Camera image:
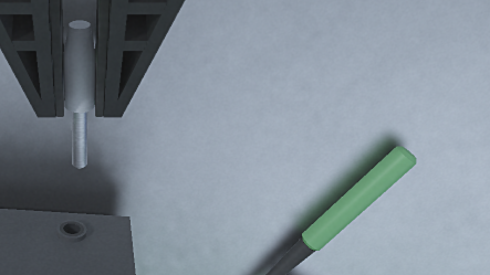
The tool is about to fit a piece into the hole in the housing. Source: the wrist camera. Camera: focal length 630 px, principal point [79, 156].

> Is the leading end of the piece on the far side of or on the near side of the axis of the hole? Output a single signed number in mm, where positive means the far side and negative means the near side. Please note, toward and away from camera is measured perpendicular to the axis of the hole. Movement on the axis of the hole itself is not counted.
1.4
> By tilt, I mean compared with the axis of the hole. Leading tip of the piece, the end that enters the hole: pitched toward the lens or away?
Away
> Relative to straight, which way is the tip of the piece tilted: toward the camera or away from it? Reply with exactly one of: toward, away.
away
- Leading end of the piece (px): [79, 165]
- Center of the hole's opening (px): [71, 228]
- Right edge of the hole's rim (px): [80, 229]
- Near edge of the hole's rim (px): [71, 234]
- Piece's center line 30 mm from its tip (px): [79, 60]
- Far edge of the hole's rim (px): [72, 223]
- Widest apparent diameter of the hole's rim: 17 px
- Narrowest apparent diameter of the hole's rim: 10 px
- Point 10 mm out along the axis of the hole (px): [74, 198]
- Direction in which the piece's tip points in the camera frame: [0.00, 0.82, 0.57]
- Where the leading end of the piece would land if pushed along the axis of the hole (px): [74, 226]
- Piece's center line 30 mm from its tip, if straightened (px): [88, 56]
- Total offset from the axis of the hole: 1.5 mm
